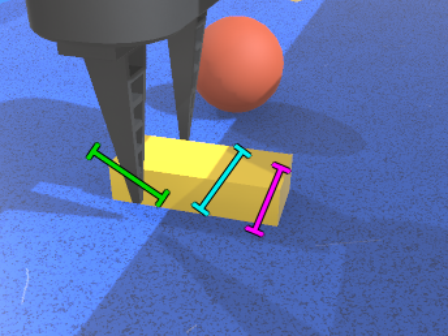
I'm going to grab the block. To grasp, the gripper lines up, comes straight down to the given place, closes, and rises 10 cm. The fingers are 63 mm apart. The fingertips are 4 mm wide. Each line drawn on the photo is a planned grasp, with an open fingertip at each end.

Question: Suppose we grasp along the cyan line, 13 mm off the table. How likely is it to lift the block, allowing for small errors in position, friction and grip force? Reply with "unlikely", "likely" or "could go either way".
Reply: likely
